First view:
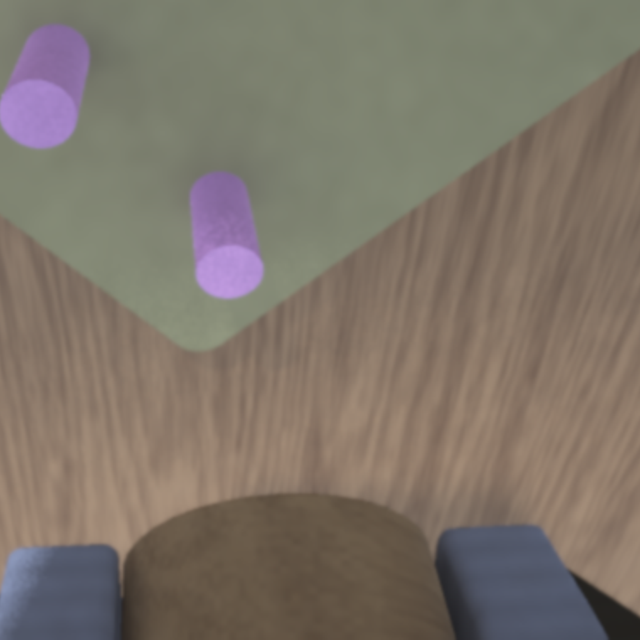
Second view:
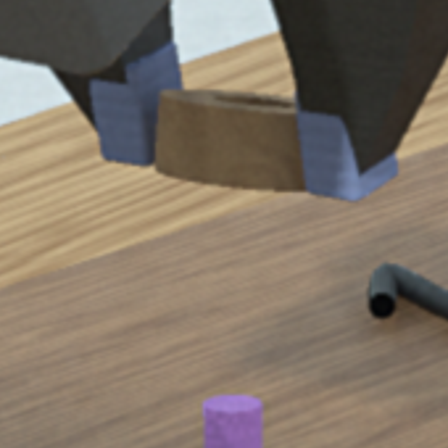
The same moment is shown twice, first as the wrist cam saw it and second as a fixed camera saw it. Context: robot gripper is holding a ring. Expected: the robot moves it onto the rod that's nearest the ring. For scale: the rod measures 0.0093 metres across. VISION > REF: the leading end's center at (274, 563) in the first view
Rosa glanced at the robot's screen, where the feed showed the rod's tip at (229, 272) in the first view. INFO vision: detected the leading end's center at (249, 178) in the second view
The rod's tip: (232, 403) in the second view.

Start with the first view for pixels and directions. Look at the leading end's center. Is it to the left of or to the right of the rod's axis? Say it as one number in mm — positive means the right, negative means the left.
0.3
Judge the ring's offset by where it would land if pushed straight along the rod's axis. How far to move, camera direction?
7.6 mm toward the camera.
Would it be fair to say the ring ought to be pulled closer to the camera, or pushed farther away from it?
pulled
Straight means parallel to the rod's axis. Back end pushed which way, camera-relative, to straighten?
Toward the camera.
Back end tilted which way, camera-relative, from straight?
Away from the camera.
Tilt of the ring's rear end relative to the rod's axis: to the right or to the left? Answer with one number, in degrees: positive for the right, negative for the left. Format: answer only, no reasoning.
-1.8
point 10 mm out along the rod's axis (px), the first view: (237, 325)
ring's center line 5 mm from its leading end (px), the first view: (281, 623)
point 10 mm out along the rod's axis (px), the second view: (230, 342)
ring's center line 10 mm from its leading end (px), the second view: (254, 114)
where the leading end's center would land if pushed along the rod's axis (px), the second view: (254, 390)
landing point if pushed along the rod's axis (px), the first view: (237, 312)
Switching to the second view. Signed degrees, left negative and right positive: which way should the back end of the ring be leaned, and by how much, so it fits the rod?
-5.8°
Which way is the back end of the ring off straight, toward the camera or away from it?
Away from the camera, by 6.6°.
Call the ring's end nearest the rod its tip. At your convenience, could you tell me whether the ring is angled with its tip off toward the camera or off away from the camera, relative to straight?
Toward
